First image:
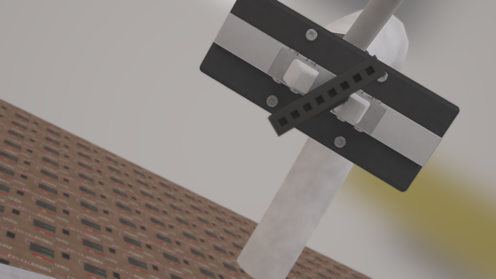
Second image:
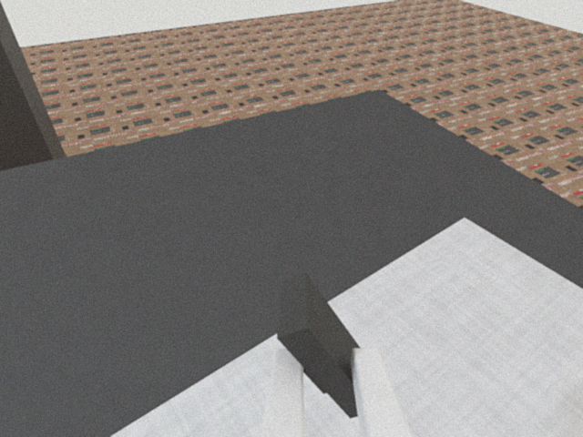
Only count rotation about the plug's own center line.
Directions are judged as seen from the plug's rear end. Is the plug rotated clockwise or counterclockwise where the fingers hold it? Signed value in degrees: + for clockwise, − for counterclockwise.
-29
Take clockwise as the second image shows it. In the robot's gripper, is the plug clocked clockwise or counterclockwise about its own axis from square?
Counterclockwise
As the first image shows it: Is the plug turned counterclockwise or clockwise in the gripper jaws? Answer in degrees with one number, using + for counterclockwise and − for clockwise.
-29
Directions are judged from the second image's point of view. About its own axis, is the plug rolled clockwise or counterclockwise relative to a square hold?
Counterclockwise
